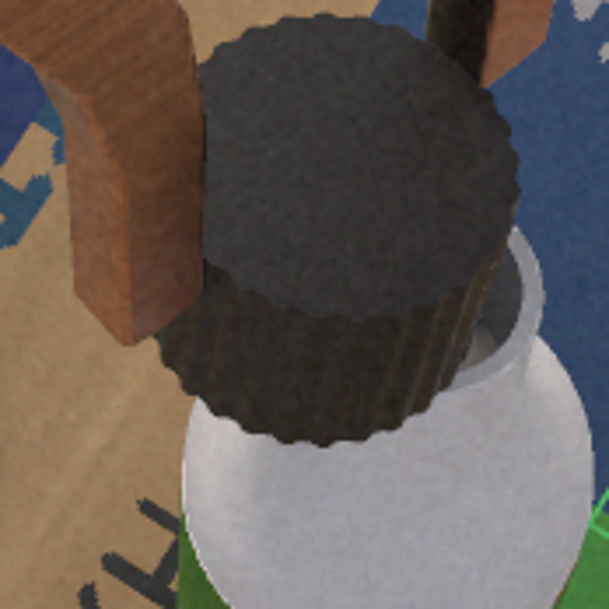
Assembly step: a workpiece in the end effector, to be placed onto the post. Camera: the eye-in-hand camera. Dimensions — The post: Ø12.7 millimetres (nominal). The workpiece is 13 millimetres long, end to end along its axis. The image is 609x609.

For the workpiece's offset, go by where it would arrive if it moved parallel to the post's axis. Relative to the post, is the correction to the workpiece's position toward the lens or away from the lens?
Away from the lens
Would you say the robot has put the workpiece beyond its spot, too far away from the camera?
No
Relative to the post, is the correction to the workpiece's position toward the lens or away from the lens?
Away from the lens
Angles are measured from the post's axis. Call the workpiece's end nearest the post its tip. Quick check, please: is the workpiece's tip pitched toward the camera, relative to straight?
Yes
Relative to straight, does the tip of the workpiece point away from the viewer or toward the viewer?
toward
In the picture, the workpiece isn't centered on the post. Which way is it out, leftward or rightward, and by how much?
Leftward, 6.0 mm
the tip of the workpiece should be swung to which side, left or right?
right
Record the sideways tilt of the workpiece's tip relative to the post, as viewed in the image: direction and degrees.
Left, 3°
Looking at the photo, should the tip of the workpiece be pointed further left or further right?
It should be pointed further right.
